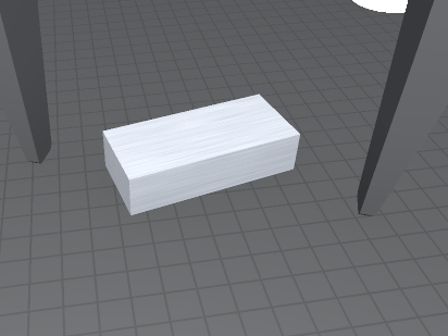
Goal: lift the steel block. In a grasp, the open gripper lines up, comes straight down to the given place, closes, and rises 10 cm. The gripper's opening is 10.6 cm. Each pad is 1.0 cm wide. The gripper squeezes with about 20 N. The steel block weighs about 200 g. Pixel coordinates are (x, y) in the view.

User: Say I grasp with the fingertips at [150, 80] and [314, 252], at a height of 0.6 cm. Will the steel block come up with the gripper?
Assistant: Yes
